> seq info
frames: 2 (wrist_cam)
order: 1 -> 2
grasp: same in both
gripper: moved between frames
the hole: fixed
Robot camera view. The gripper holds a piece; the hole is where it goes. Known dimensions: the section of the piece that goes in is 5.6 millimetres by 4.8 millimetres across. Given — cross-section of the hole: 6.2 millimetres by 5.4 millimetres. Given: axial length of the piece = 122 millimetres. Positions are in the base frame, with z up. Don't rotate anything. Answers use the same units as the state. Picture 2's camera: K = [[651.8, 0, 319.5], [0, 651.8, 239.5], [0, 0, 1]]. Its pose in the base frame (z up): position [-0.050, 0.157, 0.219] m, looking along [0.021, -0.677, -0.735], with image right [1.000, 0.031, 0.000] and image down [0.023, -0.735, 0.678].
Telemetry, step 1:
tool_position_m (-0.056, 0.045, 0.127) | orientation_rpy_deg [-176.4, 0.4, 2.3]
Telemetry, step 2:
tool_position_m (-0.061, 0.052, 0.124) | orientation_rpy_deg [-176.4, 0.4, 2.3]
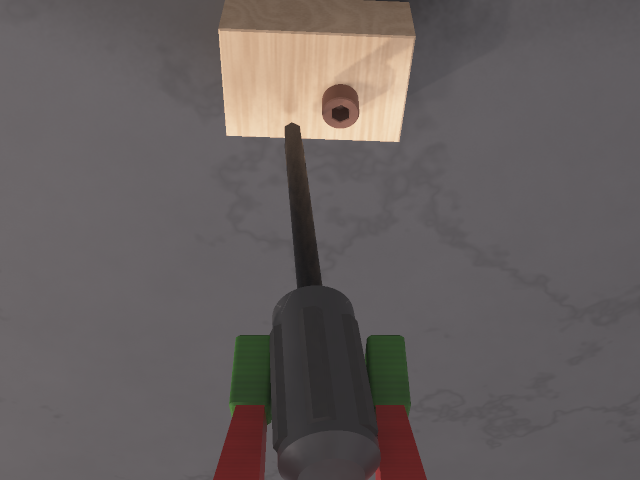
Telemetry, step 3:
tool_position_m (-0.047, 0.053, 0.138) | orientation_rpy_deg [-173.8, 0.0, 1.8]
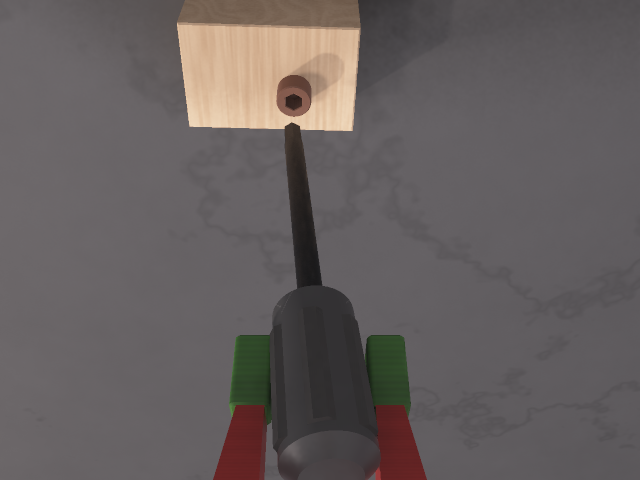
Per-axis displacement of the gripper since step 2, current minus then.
(0.014, 0.001, 0.014)
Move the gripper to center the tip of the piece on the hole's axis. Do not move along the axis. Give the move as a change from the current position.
(0.000, 0.000, 0.000)
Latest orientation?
[-173.8, 0.0, 1.8]
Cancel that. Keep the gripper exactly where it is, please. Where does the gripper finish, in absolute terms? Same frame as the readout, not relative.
(-0.047, 0.053, 0.138)
